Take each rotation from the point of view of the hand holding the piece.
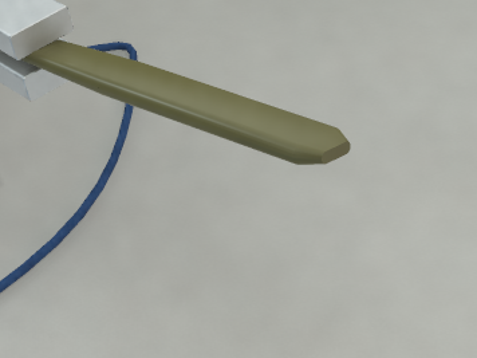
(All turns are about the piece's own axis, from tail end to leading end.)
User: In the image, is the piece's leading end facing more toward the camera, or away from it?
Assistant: toward
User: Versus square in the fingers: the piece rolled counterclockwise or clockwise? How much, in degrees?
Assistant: counterclockwise, 13°
